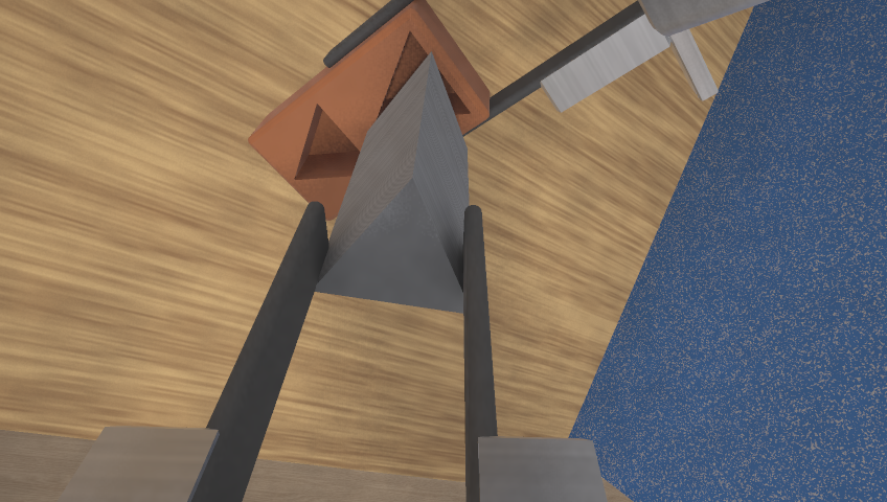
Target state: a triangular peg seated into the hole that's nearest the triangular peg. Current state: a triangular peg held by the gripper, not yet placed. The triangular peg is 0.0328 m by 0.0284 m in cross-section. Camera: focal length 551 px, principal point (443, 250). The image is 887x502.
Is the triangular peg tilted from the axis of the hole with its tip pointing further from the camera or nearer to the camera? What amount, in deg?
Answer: 3° further

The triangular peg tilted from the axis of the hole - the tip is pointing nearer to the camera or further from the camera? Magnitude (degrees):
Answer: 3° further

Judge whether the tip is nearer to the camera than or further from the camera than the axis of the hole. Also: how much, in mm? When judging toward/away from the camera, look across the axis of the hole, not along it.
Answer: 1.4 mm further

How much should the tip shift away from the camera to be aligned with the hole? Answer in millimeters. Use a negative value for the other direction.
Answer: -1.4

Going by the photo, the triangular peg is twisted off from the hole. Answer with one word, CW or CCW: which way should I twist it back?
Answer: CCW

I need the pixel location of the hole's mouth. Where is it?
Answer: (418, 90)

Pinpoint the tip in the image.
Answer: (422, 111)

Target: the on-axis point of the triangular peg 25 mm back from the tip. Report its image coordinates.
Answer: (417, 143)

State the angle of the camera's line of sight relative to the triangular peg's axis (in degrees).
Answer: 20

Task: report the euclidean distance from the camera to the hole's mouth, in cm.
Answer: 19.1 cm

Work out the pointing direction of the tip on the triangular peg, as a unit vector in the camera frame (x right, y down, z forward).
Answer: [0.02, -0.56, 0.83]

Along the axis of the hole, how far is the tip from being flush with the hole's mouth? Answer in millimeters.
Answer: 12.6 mm

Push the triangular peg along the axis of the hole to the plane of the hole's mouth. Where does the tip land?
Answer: (426, 96)

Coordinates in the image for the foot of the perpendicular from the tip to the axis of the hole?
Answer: (414, 105)
